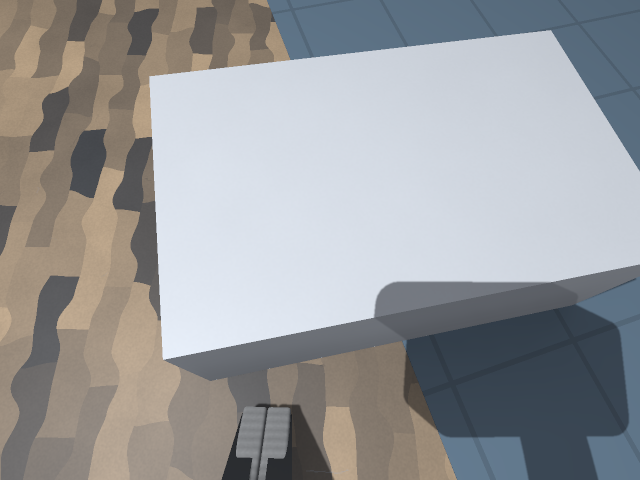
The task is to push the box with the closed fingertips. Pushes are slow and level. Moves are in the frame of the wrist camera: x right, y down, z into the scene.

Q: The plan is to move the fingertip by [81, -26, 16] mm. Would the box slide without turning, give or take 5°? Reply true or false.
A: true
